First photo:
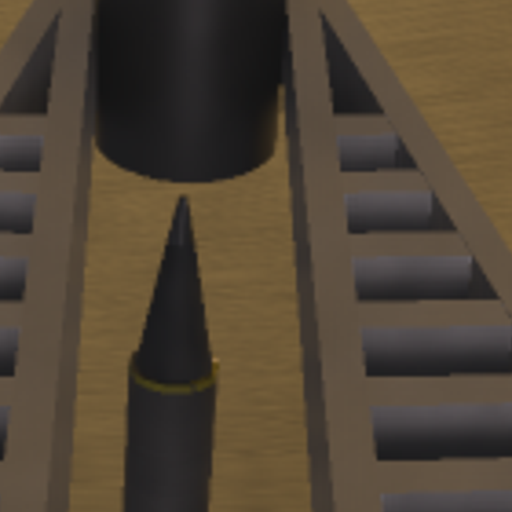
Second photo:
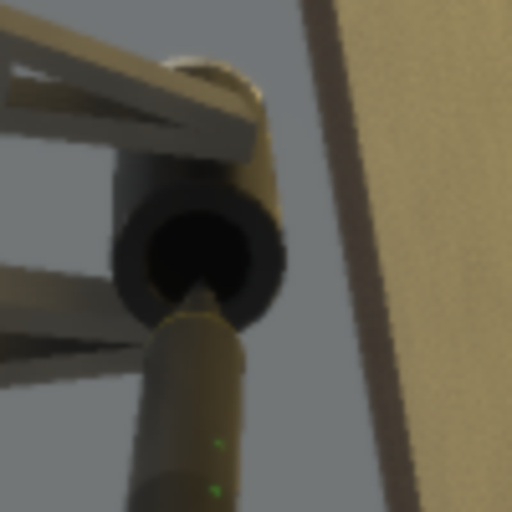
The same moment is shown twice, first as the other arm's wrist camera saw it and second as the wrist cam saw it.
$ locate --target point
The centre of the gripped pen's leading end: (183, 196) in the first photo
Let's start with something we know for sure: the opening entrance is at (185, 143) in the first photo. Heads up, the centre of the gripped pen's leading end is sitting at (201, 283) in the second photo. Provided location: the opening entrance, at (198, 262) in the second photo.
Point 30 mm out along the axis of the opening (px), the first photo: (172, 415)
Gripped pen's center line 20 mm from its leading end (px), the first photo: (172, 382)
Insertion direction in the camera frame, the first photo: [0.04, -0.96, -0.29]
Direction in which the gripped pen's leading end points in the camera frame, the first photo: [0.05, -0.97, -0.25]
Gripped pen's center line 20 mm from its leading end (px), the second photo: (194, 367)
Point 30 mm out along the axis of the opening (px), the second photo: (204, 387)
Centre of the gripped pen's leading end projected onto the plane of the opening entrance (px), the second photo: (200, 262)
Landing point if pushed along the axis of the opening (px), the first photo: (185, 142)
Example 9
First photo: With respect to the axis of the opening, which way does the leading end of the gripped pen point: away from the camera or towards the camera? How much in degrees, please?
2.8° away
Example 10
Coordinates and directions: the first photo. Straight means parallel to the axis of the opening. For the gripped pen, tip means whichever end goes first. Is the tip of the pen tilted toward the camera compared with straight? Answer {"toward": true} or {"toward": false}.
{"toward": false}
